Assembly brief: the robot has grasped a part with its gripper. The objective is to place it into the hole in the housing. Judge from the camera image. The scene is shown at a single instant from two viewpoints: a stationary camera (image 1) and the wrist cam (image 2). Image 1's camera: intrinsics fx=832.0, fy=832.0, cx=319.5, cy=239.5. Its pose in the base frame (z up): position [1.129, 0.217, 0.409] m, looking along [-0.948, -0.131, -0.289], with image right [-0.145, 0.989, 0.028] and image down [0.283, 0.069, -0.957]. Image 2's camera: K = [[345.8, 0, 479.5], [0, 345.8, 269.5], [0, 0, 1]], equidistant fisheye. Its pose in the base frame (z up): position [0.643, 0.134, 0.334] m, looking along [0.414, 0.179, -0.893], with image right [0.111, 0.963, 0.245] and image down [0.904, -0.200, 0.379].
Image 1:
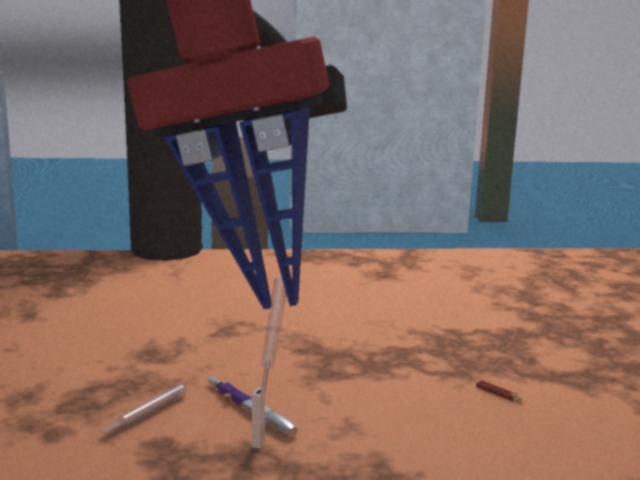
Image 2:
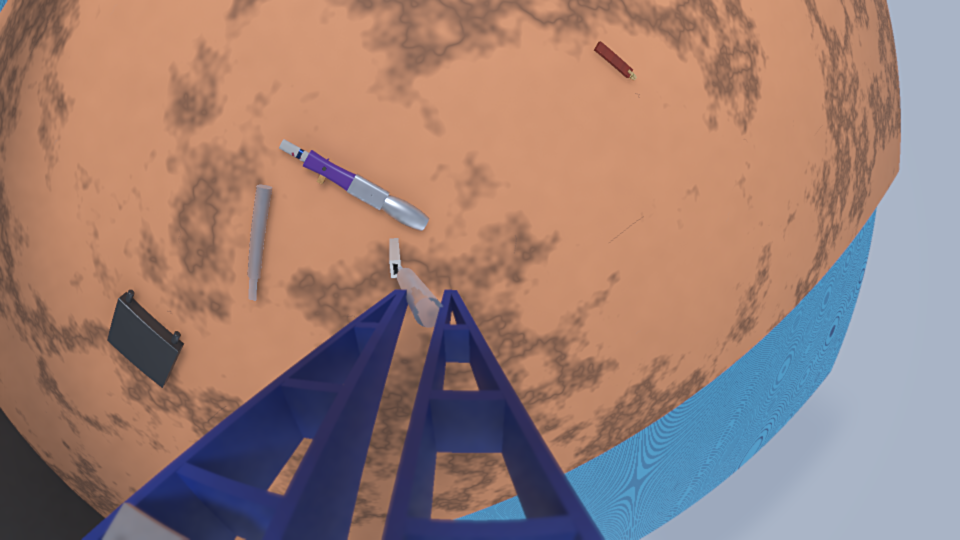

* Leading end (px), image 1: (263, 391)
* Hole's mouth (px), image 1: (258, 391)
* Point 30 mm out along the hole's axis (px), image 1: (259, 344)
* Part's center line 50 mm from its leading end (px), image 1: (277, 307)
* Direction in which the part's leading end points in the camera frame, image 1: [-0.17, 0.98, 0.11]
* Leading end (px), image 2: (402, 270)
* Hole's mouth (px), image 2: (395, 269)
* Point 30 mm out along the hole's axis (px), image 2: (397, 298)
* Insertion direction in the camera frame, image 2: [-0.24, -0.38, 0.89]
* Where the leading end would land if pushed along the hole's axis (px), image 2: (401, 270)
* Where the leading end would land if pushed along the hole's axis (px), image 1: (263, 393)

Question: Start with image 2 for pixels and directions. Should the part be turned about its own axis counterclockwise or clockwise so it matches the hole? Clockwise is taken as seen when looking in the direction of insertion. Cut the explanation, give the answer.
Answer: Clockwise

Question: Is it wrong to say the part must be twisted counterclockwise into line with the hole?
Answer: Yes

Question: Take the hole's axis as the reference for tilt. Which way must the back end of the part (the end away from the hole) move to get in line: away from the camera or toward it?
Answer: Away from the camera

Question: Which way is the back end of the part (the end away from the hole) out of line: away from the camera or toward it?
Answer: Toward it

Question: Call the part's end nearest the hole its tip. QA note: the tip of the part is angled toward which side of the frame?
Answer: Left

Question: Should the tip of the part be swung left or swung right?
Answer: It should be swung right.

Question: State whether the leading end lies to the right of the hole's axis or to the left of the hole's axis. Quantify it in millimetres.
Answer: Right, 3 mm

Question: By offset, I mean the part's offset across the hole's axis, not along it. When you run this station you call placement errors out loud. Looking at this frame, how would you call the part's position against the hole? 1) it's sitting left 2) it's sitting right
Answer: 2
